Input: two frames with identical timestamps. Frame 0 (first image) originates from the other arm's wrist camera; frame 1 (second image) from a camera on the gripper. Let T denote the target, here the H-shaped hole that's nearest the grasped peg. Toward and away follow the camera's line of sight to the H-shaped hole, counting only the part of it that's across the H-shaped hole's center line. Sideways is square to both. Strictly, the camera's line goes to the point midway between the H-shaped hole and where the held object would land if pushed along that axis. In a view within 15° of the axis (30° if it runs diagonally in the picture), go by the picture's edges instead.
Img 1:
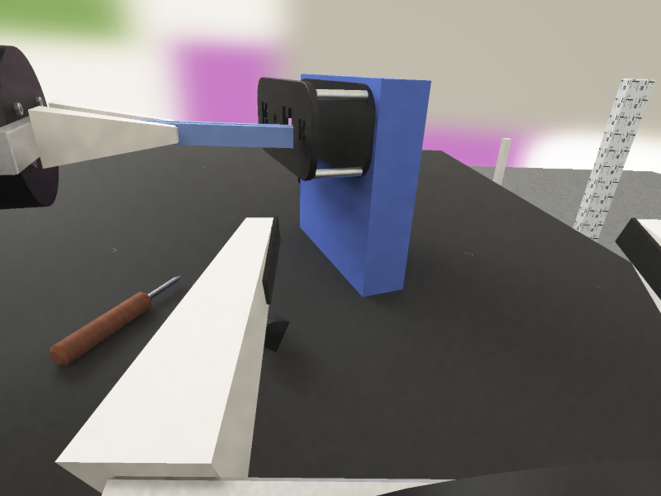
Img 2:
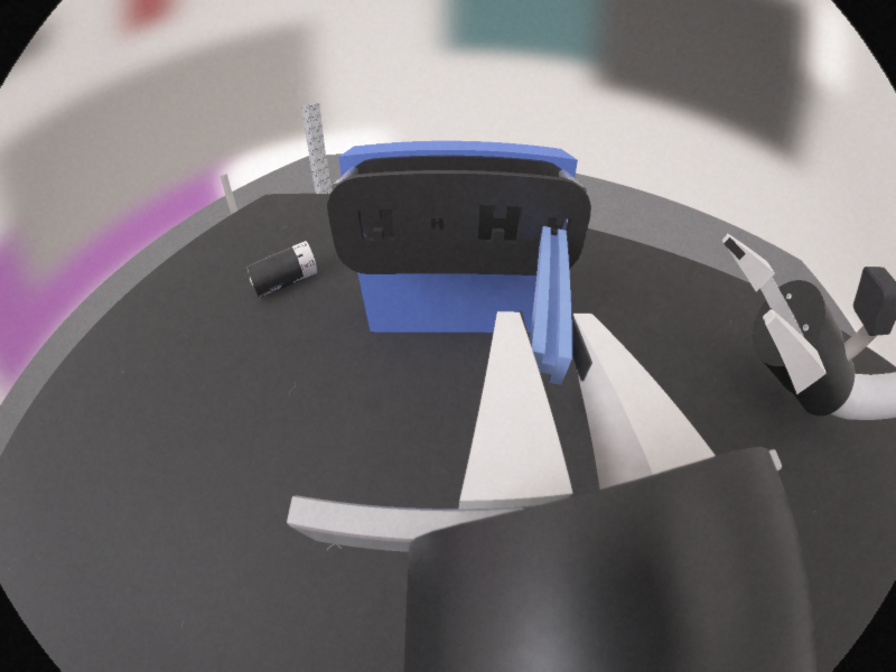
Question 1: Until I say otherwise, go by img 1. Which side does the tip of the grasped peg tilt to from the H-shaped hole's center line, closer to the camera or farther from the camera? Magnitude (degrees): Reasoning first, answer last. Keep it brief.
If it were straight, the grasped peg would be seen about 73° from end-on
It's seen about 88° from end-on
Its rear end leans 88 - 73 = 15° farther from the camera, so its tip points closer to the camera
So: Closer, 15°

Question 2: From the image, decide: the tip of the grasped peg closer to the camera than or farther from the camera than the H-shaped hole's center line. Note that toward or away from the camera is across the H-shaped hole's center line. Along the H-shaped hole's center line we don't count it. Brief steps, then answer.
Img 1: tip at (293, 136), H-shaped hole at (301, 130)
Img 2: tip at (552, 238), H-shaped hole at (557, 228)
Let g be the gap along the axis, d the offset away from img 1's camera, and s the offset downward in img 1
s ≈ 2.9 mm
In img 1 it looks 4.8 mm out along the axis: 0.95 g + 0.32 d = 4.8
In img 2 it looks -4.6 mm across the axis (right is positive): -0.85 d - 0.52 s = -4.6
Solving: g = 3.8 mm, d = 3.6 mm
So: Farther

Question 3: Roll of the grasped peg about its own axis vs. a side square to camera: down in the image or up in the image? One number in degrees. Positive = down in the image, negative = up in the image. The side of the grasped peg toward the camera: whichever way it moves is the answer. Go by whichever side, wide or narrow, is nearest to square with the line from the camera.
8

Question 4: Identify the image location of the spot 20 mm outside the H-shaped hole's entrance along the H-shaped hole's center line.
(264, 131)

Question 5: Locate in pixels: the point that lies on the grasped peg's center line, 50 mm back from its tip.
(195, 133)

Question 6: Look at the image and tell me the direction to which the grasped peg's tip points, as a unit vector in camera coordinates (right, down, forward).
[0.99, -0.01, 0.13]

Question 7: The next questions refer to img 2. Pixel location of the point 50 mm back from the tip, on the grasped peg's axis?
(551, 304)

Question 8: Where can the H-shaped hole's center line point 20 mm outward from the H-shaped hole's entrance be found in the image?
(571, 250)

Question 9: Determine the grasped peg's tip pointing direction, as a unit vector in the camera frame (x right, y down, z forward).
[0.28, -0.67, 0.69]

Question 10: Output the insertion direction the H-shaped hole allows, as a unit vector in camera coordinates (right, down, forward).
[0.01, -0.70, 0.71]

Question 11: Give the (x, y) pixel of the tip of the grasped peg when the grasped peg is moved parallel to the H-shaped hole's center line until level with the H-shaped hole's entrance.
(550, 234)

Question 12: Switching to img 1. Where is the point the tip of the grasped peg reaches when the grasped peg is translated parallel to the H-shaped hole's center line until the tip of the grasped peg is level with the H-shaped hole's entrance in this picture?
(300, 136)

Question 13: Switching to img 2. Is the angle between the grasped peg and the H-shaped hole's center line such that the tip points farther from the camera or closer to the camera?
Farther

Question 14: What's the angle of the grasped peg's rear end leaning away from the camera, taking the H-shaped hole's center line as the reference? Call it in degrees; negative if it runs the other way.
-10
